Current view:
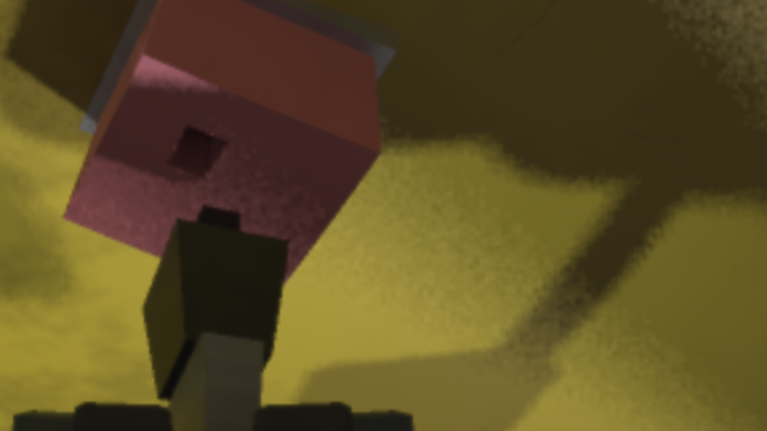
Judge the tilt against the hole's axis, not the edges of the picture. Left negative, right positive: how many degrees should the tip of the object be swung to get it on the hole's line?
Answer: 6°
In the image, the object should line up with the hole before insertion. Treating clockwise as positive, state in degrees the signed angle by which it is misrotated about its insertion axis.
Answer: -7°
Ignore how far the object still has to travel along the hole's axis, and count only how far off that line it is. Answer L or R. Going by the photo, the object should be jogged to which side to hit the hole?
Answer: L
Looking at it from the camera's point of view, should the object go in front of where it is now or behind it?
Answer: front
